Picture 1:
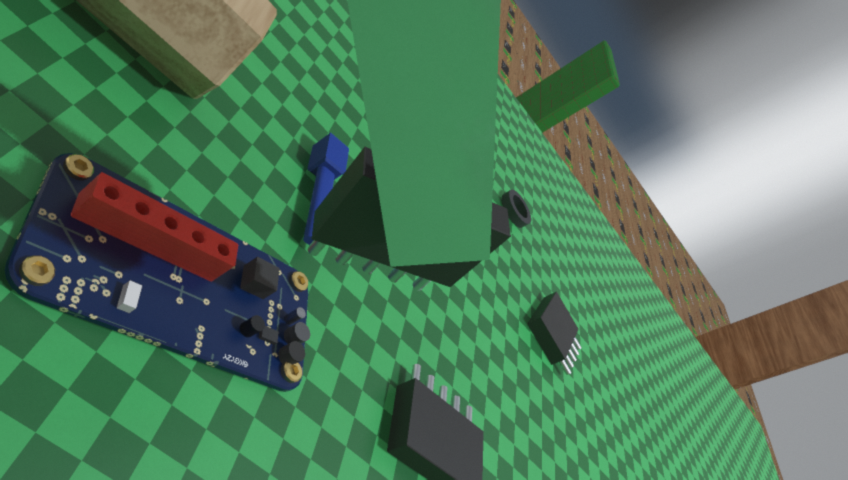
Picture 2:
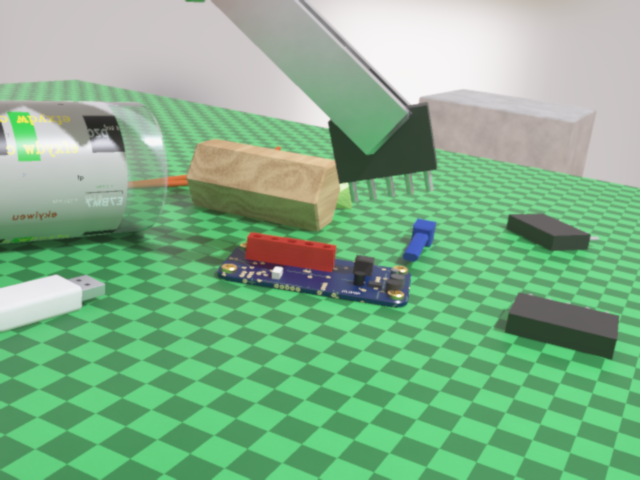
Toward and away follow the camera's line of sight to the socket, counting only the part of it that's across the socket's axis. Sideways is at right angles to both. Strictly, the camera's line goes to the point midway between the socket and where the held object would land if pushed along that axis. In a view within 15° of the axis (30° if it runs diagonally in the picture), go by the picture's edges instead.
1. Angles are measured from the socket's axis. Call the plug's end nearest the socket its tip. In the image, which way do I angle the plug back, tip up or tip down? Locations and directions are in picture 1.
Tip up
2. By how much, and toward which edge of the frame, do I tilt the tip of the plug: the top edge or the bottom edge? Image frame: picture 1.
13° toward the top edge
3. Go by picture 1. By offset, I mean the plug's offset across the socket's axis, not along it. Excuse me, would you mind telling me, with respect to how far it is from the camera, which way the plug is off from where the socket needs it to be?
Too far from the camera
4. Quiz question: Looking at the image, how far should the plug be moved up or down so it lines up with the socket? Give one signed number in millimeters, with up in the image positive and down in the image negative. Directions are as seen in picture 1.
+38.6 mm
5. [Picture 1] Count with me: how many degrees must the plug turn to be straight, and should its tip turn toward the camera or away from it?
12 degrees, toward the camera.
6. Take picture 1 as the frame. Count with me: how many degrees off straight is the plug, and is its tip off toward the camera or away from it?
12 degrees, away from the camera.
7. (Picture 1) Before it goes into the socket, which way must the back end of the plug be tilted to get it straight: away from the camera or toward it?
The back end must be tilted 12° away from the camera.
